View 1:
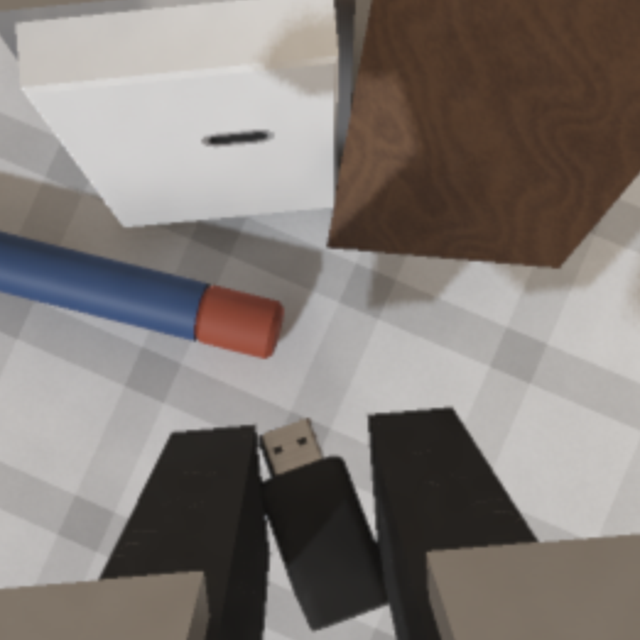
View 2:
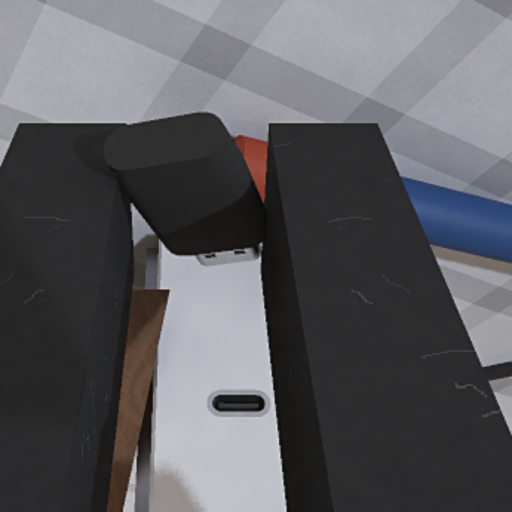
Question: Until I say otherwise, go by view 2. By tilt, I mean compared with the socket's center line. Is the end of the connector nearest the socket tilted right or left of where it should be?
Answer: right
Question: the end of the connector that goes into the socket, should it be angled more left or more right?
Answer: left
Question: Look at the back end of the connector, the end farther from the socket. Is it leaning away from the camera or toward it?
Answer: Toward it
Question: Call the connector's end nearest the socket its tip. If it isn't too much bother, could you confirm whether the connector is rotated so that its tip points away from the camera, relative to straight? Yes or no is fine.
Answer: Yes
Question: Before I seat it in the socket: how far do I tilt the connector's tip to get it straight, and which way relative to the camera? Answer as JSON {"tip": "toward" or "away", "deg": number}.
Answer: {"tip": "toward", "deg": 14}
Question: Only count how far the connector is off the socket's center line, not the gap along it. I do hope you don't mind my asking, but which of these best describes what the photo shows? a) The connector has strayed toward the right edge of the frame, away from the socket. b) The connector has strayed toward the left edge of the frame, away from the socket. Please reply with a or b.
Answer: b
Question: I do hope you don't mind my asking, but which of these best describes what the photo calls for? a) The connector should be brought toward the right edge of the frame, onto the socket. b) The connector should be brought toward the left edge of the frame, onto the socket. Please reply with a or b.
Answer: a
